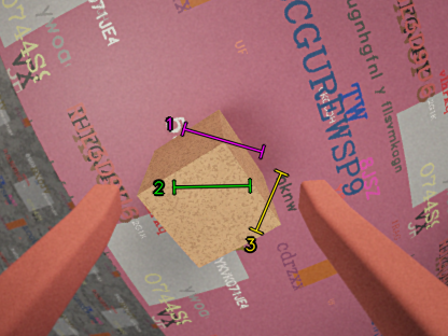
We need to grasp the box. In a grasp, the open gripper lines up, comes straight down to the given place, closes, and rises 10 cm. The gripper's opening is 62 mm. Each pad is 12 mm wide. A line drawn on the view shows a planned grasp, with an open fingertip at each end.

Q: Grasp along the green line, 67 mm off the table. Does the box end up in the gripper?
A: No.
